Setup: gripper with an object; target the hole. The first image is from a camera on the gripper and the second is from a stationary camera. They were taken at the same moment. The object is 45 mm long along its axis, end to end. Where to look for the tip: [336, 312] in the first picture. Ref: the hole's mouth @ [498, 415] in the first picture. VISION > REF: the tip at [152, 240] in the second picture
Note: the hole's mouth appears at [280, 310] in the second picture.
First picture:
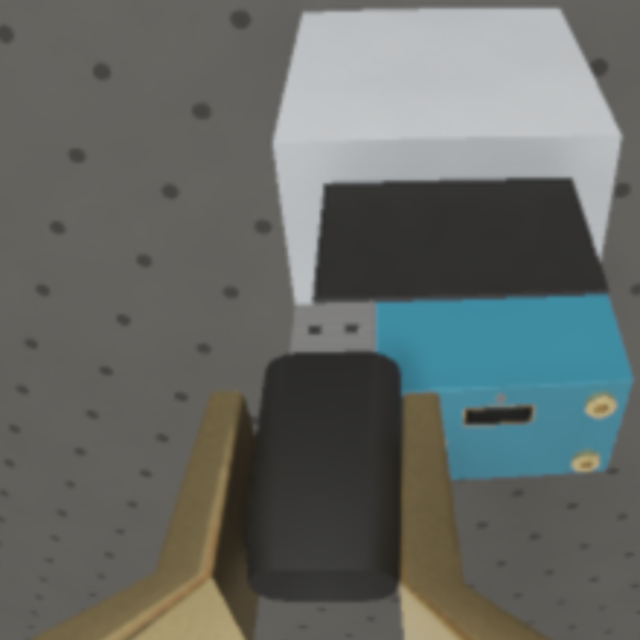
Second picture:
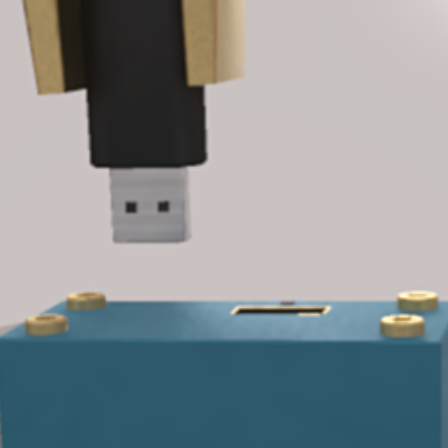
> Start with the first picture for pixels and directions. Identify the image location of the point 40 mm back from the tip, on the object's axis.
[324, 551]

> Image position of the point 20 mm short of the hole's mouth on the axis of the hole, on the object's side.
[510, 507]

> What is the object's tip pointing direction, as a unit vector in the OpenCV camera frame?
[-0.02, -0.62, 0.78]

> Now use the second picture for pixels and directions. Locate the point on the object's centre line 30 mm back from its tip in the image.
[143, 49]

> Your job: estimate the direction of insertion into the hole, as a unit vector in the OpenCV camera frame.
[0.04, 0.97, 0.25]

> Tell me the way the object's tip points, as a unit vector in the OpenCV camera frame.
[0.04, 0.97, 0.24]

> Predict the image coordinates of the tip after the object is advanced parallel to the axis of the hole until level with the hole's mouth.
[154, 273]

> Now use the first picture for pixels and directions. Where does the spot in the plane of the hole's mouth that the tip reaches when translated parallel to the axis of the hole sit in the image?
[337, 288]

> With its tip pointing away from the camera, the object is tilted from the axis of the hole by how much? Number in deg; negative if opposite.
0

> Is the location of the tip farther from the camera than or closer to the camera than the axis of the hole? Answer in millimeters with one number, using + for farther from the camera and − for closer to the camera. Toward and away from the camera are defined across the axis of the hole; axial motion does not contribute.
-33.9

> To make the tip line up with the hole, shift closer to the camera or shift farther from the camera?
Farther

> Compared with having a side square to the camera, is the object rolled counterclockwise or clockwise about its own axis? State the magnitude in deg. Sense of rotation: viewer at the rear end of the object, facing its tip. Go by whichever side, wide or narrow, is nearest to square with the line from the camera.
Counterclockwise, 8 degrees
